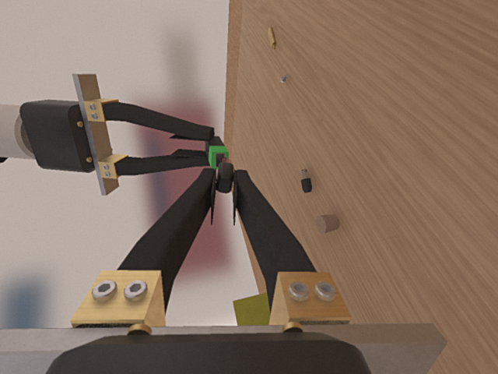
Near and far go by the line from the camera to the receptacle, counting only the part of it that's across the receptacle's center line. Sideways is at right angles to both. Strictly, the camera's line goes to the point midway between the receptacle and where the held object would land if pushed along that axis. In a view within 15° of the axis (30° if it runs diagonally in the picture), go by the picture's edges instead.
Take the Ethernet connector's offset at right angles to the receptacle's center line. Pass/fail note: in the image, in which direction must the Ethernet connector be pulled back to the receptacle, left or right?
Left
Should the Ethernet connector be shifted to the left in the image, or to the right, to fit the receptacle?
It should be shifted to the left.
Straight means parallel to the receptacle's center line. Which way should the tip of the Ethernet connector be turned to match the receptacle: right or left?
Left
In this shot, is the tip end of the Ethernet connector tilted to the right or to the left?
It's tilted to the right.
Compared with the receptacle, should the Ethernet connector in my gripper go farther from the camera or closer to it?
It should go closer to the camera.
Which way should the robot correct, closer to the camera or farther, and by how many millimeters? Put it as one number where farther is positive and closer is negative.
-3 mm
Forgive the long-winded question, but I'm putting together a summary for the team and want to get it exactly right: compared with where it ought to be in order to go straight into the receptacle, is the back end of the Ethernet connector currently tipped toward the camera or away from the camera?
Toward
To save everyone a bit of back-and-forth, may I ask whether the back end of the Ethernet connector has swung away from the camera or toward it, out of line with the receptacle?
Toward
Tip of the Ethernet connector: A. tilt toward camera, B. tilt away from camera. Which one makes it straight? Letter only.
A
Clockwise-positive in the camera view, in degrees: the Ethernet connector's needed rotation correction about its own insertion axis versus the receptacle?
-7°
